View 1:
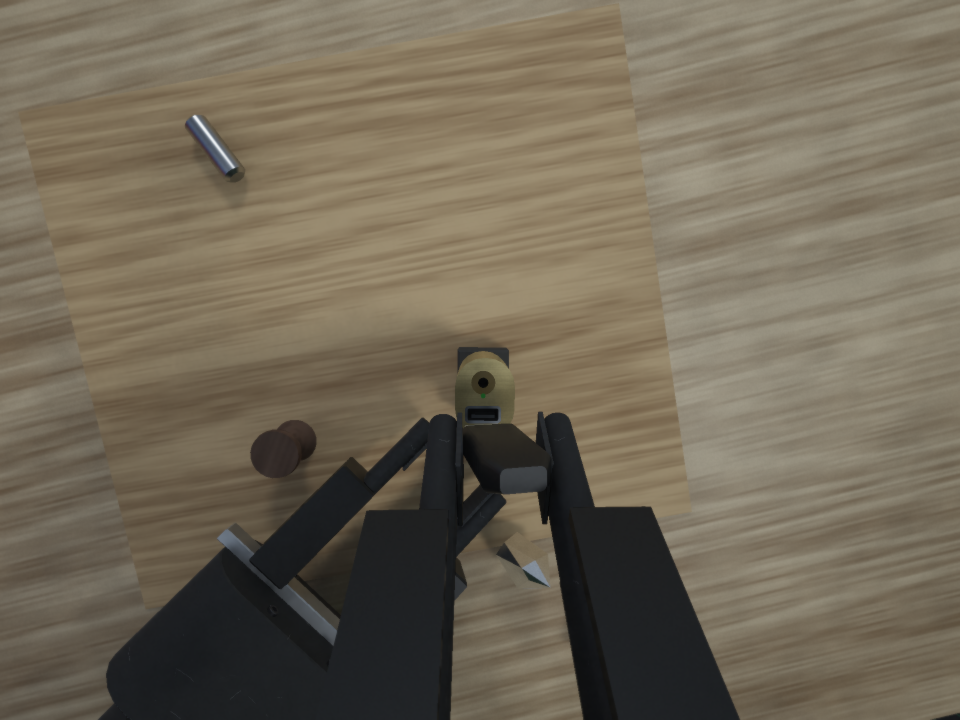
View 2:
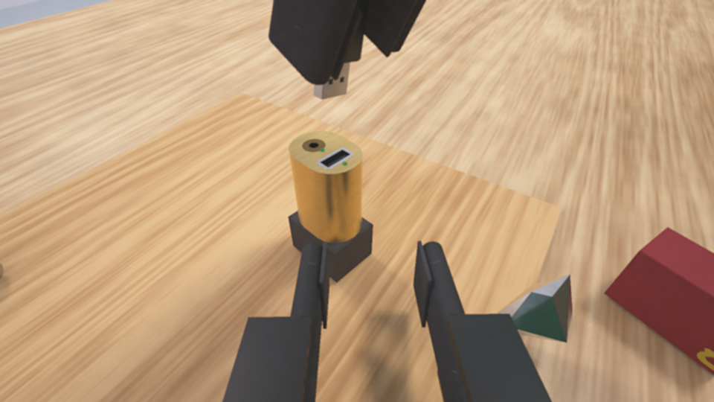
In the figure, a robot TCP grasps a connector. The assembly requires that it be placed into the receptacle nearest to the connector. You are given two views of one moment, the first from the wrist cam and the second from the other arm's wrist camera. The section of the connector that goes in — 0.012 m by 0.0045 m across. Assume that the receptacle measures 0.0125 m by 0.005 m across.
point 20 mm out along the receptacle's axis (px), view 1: (484, 425)
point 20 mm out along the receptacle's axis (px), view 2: (333, 113)
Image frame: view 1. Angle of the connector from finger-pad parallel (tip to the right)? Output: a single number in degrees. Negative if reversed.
-11
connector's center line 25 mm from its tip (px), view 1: (498, 450)
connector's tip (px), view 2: (330, 95)
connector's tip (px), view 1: (481, 430)
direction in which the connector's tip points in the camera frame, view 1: [-0.20, -0.09, 0.98]
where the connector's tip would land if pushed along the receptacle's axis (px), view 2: (333, 159)
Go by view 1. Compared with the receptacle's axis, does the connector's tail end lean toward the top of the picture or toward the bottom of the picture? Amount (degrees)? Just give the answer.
0°
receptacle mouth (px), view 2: (335, 158)
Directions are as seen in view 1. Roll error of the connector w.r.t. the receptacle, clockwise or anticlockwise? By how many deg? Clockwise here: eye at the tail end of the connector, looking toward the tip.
1° anticlockwise
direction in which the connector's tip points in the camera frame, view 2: [-0.14, 0.81, 0.57]
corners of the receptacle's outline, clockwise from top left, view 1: (467, 408), (498, 408), (498, 420), (467, 420)
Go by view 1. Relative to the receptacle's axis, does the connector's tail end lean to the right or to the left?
right
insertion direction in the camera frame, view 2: [0.00, 0.74, 0.68]
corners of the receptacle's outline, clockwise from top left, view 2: (319, 162), (342, 149), (351, 154), (328, 167)
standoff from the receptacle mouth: 27.3 mm
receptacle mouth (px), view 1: (483, 414)
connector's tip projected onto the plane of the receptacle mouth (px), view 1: (480, 414)
